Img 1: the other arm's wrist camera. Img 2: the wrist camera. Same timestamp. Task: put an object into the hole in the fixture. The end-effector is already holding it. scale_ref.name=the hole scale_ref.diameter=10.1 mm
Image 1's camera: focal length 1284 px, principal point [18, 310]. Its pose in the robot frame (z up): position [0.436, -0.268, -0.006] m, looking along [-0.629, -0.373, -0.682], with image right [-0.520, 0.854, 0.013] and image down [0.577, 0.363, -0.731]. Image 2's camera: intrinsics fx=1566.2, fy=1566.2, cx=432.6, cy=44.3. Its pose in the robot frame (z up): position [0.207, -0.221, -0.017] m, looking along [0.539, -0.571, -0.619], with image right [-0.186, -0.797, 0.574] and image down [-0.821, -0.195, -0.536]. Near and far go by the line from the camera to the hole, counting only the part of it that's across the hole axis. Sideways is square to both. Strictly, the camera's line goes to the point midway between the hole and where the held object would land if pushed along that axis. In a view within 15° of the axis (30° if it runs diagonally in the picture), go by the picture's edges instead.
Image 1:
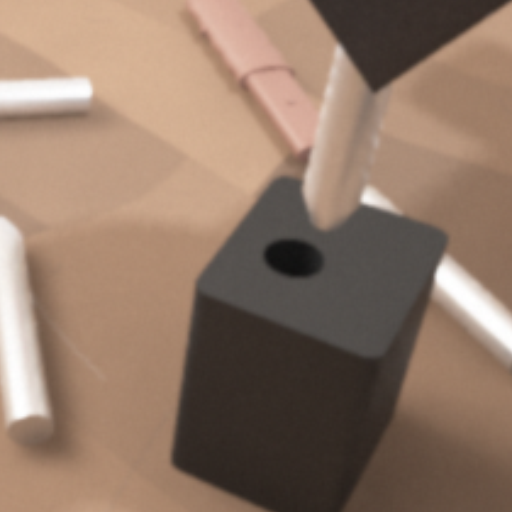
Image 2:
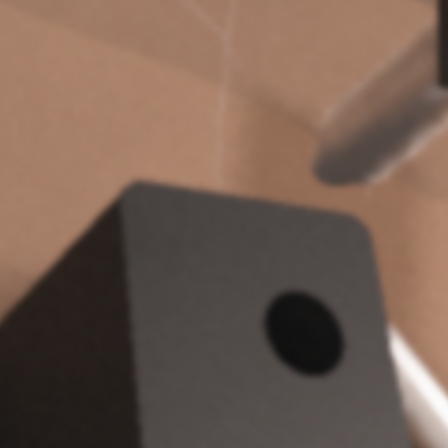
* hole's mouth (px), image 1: [293, 258]
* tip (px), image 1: [325, 221]
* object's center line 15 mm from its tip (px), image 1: [347, 137]
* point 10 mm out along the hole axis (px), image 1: [303, 210]
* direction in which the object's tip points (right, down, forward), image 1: [-0.05, 0.75, 0.65]
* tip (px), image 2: [327, 167]
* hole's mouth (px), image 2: [304, 333]
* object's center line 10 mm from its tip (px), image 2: [382, 121]
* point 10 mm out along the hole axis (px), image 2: [355, 292]
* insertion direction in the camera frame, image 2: [-0.57, 0.54, 0.62]
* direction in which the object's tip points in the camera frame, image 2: [-0.57, 0.50, 0.65]
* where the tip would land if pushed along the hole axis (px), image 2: [243, 244]
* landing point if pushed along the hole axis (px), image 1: [306, 305]
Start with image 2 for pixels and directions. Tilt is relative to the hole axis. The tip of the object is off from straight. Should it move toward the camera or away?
toward
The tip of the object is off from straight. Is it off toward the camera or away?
away
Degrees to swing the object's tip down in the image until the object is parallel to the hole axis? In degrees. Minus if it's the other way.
+2
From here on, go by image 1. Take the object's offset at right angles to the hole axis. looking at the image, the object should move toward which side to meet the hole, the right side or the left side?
the left side
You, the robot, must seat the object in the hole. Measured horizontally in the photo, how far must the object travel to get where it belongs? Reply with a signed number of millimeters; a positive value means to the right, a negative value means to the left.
-3.6 mm
